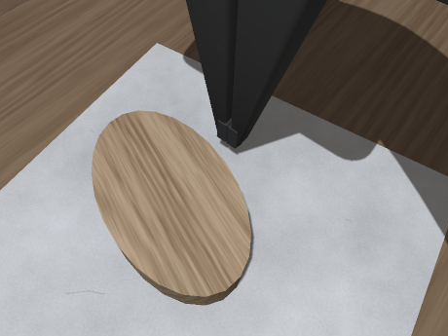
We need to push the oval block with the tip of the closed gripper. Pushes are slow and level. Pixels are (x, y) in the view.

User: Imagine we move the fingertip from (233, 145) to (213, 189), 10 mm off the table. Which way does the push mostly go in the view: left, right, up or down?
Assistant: down

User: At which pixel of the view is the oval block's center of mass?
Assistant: (168, 199)

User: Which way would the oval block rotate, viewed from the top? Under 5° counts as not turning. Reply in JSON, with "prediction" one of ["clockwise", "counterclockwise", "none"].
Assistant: {"prediction": "clockwise"}
